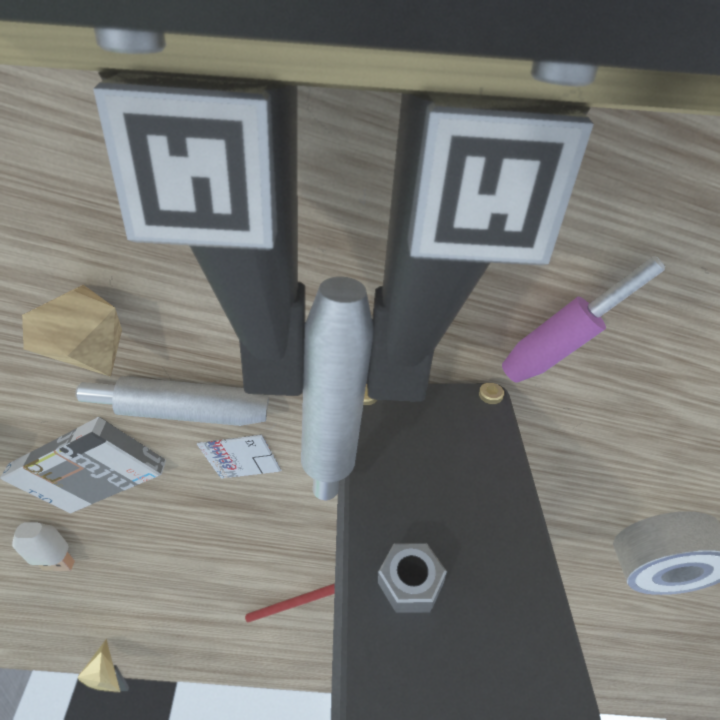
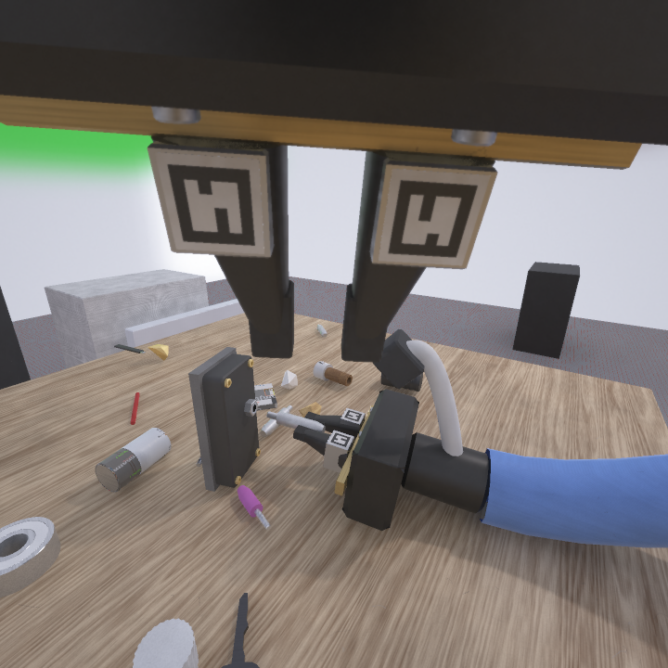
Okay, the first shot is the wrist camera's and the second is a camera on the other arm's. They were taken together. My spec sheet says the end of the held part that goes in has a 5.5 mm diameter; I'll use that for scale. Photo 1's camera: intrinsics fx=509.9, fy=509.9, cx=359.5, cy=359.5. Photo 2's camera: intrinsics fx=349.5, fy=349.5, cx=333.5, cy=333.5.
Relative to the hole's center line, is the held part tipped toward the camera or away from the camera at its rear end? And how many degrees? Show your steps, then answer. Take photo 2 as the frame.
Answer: If it were straight, the held part would be seen about 68° from end-on
It's seen about 65° from end-on
Its rear end leans 68 - 65 = 3° toward the camera, so its tip points away from the camera
Final answer: Toward, 3°

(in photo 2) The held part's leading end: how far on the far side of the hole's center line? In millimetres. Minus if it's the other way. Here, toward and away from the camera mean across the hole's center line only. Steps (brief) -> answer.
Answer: Photo 2: tip at (267, 414), hole at (254, 408)
Photo 1: tip at (325, 491), hole at (412, 570)
Let g be the gap along the axis, d the offset away from photo 2's camera, and s the offset downward in photo 2
s ≈ 3.1 mm
In photo 2 it looks 11.9 mm out along the axis: 0.91 g + 0.42 d = 11.9
In photo 1 it looks -20.7 mm across the axis (right is positive): -0.92 d + 0.39 s = -20.7
Solving: g = 2.1 mm, d = 23.8 mm
Final answer: 23.8
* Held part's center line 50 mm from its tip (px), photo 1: (342, 298)
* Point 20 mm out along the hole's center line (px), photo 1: (419, 519)
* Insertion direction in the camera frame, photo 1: [0.01, 0.71, 0.70]
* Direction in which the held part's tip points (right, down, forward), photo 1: [-0.10, 0.75, 0.66]
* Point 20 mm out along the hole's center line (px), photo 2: (277, 411)
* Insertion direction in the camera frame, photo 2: [-0.97, -0.09, 0.23]
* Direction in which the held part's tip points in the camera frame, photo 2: [-0.93, -0.18, 0.31]
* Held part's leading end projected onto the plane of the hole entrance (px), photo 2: (265, 413)
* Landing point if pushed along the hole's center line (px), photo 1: (325, 496)
